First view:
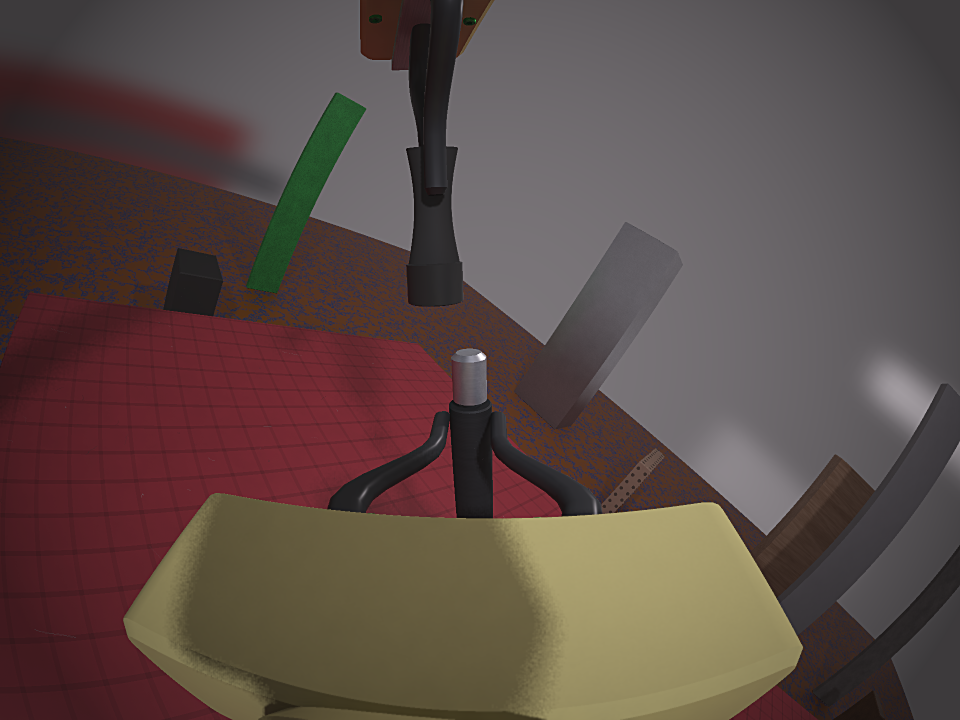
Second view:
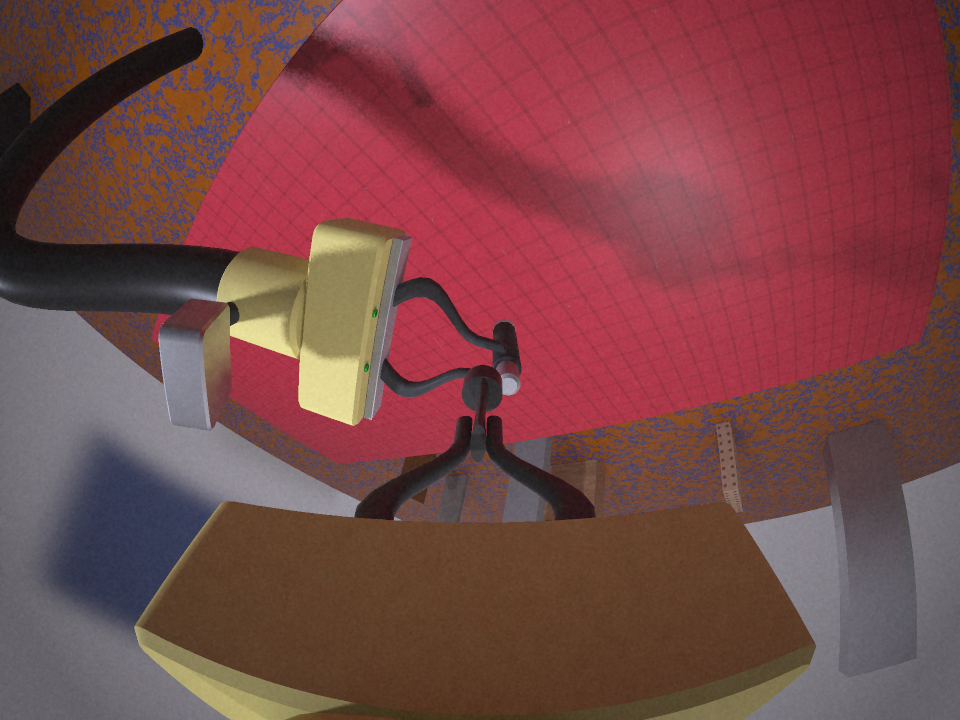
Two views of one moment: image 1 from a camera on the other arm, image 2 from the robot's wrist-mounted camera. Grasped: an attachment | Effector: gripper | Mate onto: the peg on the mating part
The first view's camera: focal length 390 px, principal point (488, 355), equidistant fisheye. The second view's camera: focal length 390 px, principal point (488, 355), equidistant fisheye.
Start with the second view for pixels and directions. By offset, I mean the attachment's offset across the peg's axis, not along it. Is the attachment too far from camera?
No
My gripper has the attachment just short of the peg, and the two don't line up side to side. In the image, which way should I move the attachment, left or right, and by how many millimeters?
Right, 12.5 mm
